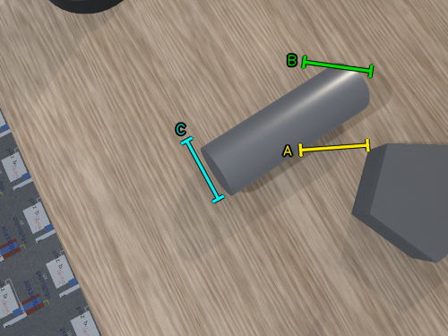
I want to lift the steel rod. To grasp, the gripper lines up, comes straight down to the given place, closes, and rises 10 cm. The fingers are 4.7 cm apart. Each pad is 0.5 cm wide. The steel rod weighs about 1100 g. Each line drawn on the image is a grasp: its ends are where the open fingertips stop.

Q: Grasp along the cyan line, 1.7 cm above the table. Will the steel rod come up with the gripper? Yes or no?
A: No
